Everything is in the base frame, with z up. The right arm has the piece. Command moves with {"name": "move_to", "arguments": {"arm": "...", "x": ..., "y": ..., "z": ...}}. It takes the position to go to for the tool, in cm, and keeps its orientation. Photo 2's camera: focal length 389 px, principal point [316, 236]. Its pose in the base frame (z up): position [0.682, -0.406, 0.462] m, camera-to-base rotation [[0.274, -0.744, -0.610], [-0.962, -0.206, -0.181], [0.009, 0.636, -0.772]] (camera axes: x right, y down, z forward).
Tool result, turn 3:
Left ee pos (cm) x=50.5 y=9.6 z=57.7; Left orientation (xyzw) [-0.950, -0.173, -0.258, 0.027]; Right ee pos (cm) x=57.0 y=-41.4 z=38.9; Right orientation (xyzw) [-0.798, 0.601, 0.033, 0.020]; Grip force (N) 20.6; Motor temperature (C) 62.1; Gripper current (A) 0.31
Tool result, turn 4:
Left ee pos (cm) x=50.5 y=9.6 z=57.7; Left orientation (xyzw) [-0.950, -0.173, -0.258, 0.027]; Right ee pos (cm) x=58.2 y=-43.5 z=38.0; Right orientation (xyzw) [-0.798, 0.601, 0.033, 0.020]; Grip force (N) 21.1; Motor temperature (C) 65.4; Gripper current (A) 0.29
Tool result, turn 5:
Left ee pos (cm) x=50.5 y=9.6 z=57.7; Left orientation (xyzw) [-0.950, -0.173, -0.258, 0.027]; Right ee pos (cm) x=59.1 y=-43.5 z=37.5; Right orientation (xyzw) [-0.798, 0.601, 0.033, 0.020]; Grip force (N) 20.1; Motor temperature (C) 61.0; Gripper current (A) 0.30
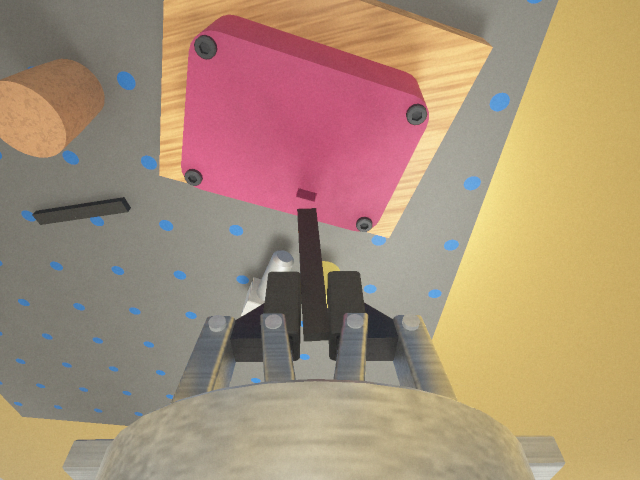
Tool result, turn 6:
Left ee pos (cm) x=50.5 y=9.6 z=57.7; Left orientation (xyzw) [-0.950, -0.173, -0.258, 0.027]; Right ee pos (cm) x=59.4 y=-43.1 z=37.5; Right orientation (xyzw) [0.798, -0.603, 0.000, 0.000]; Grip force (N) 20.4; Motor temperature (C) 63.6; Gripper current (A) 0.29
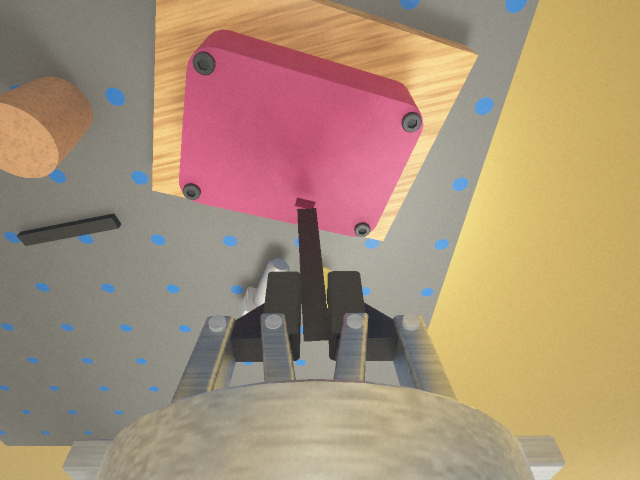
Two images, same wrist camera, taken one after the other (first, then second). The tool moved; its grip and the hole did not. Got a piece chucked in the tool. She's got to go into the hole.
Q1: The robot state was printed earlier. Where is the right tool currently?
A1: x=59.4 y=-43.1 z=37.5
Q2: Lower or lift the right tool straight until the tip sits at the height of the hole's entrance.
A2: {"name": "move_to", "arguments": {"arm": "right", "x": 59.4, "y": -43.1, "z": 36.7}}
